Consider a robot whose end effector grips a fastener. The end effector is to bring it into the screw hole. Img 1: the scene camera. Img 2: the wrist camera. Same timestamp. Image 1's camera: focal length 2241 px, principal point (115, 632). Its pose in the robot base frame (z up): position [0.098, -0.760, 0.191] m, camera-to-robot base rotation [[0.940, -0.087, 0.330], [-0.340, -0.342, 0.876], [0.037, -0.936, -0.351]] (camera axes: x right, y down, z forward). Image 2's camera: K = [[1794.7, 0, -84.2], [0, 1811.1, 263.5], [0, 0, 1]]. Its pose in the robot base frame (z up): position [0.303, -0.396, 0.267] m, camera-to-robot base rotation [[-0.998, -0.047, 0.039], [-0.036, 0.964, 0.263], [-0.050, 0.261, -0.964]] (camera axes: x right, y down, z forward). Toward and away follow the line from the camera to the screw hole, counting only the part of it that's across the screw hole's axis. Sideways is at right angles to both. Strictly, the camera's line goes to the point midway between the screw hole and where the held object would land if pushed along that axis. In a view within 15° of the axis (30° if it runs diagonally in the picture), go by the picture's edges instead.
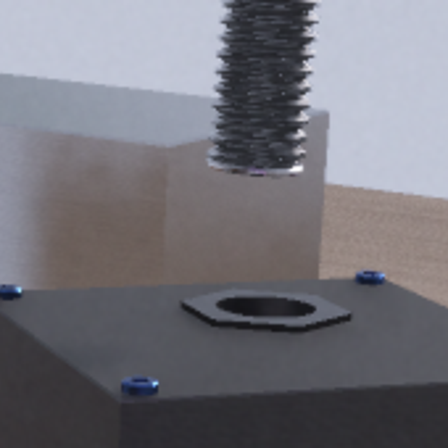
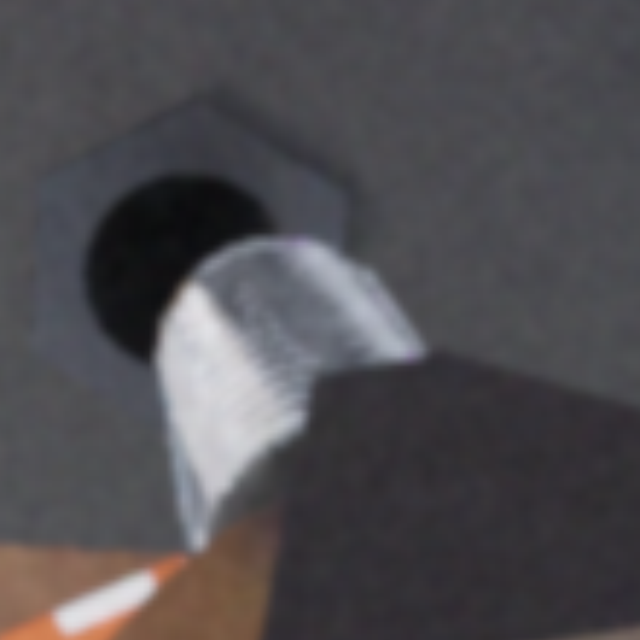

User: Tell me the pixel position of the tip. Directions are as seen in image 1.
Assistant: (254, 168)
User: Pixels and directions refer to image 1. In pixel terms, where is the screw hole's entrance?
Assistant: (265, 306)
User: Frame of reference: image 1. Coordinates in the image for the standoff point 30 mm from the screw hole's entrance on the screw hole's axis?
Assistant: (274, 157)
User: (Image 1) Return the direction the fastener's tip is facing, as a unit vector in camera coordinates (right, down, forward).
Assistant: [-0.08, 0.93, 0.36]
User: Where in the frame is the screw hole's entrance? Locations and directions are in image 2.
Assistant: (186, 273)
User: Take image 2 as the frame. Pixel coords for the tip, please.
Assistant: (277, 348)
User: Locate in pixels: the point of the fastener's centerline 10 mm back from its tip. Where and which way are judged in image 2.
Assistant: (291, 385)
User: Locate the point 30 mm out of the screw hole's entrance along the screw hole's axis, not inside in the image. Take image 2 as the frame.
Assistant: (220, 370)
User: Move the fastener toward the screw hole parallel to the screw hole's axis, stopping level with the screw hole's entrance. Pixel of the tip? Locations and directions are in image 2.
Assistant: (236, 261)
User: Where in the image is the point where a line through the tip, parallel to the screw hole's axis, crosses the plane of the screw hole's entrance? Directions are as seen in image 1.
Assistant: (246, 309)
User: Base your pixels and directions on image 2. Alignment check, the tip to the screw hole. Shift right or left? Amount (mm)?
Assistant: 5 mm left
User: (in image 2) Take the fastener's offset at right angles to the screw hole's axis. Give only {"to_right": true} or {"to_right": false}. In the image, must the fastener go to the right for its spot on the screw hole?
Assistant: {"to_right": false}
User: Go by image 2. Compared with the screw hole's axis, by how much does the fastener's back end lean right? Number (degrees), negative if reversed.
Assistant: -1
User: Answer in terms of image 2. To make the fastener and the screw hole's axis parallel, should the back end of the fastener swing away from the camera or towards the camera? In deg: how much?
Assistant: 2 degrees away
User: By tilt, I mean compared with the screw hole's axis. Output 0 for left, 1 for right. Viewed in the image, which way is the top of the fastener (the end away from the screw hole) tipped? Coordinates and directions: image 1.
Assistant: 1
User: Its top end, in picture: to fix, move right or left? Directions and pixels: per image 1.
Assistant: left
